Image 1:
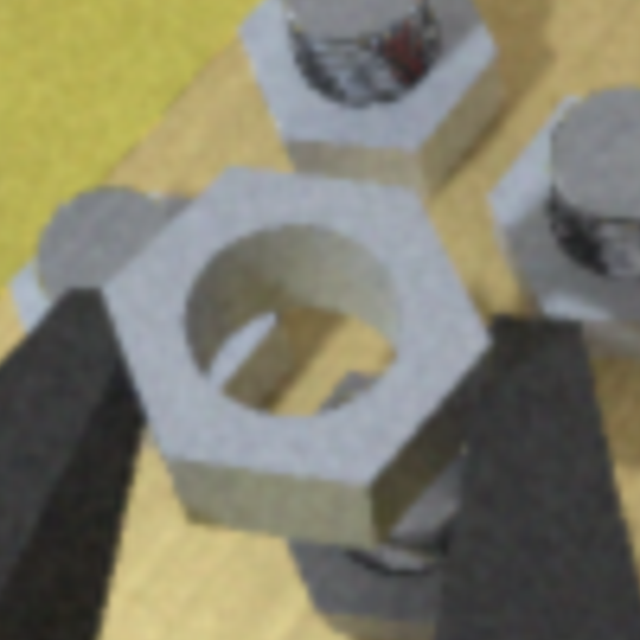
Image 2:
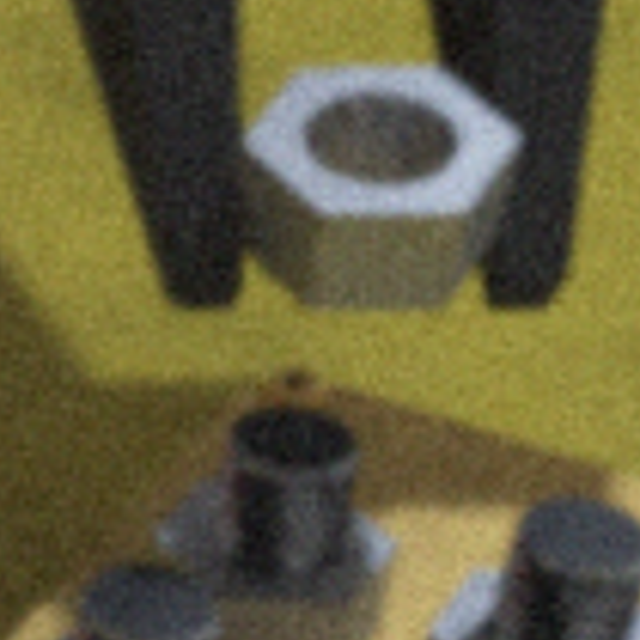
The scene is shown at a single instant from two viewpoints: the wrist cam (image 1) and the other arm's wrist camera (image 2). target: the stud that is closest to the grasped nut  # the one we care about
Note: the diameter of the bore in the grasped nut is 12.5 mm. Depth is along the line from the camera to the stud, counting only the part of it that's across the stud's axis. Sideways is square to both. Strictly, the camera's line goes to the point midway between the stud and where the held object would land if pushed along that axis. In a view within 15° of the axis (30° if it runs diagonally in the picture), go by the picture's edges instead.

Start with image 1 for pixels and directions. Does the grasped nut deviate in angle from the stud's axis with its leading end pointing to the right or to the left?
Left
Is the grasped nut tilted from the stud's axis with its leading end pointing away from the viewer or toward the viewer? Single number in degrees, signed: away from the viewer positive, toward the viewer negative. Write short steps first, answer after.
Leading end at [307, 396]
10 mm back along its center line: [293, 319]
If it were straight, that would be at [280, 344]
The difference has a component of 18.1 px away from the viewer
At about 16.6 px/mm, that's 18.1 / 16.6 = 1.1 mm
Its top leans asin(1.1 / 10) = 6° that way, so its leading end points toward the viewer
Answer: -6
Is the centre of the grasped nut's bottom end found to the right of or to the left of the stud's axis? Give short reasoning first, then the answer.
Leading end at [307, 396], stud at [388, 460]
Gap along the axis ≈ 19.2 mm
Pushed straight on, it lands at [349, 475]
Its miss has a component of 41.2 px to the left
Scale that way ≈ 14.24 px/mm
Offset = 41.2 / 14.24 = 2.9 mm
Answer: Left
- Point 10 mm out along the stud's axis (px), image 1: [370, 421]
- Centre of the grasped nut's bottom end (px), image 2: [362, 238]
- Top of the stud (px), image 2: [294, 438]
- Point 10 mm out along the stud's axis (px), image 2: [314, 340]
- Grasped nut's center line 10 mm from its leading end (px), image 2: [380, 140]
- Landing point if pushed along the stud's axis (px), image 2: [322, 430]
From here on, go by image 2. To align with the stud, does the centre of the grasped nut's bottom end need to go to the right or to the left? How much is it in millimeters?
Left, 2.2 mm
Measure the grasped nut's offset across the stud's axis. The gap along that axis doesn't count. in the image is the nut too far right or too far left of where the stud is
too far right
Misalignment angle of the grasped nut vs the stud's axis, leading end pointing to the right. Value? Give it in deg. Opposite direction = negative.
1
